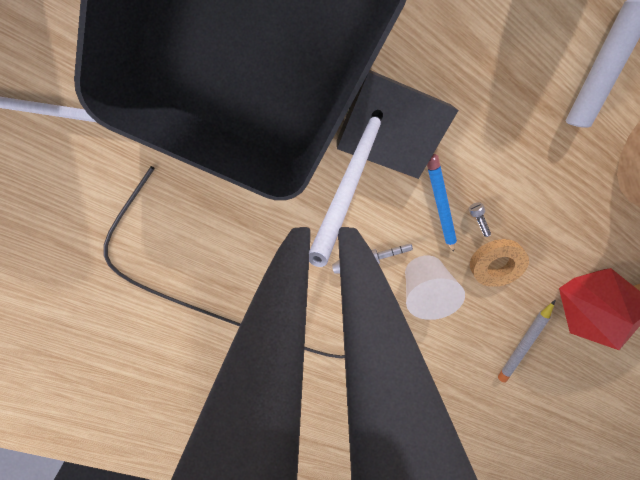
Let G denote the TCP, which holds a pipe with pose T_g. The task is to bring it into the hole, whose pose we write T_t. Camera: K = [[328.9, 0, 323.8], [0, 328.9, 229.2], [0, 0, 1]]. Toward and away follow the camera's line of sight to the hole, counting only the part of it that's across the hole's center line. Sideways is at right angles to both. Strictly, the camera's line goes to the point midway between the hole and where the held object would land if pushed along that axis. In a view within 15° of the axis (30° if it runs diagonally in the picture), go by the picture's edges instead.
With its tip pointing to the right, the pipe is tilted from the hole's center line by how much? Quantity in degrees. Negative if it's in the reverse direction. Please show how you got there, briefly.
Tip at (374, 122)
50 mm back along its center line: (358, 161)
If it were straight, that would be at (387, 153)
The difference has a component of 30.2 px to the left
At about 2.1 px/mm, that's 30.2 / 2.1 = 14.4 mm
Its rear end leans asin(14.4 / 50) = 17° that way, so its tip points to the right
Final answer: 17
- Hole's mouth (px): (377, 115)
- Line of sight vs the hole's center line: 17°
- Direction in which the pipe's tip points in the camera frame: [0.27, -0.62, 0.74]
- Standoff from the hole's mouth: 12.3 mm
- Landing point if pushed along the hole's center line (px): (372, 117)
